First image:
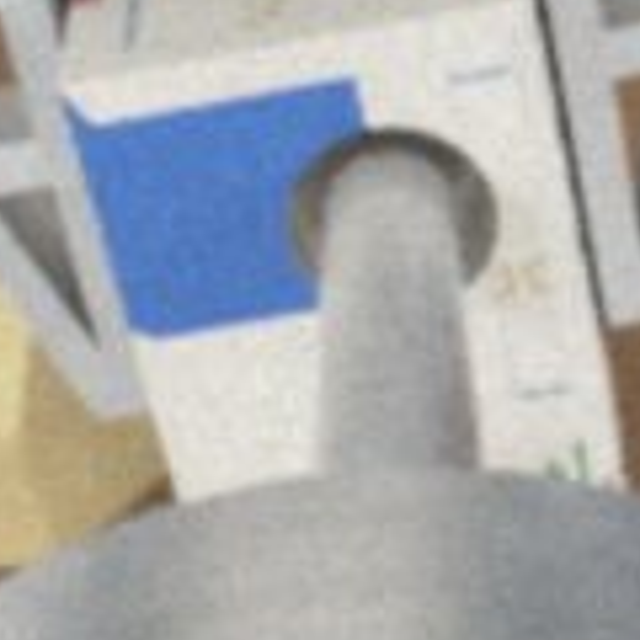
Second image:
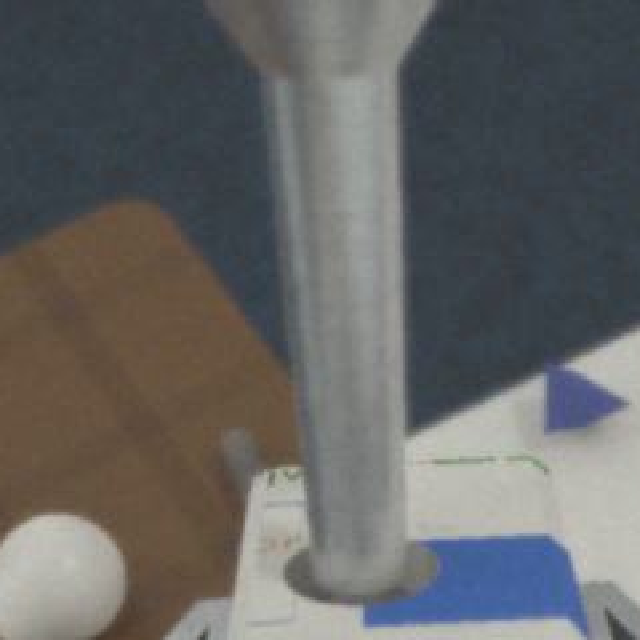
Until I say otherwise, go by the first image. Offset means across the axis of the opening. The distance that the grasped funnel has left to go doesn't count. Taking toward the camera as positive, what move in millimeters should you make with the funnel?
-0.9 mm

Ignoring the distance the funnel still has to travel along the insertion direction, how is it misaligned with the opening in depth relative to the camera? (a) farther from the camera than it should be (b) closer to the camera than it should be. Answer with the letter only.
b

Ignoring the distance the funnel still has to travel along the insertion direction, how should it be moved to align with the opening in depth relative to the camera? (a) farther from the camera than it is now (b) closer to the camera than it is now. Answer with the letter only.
a
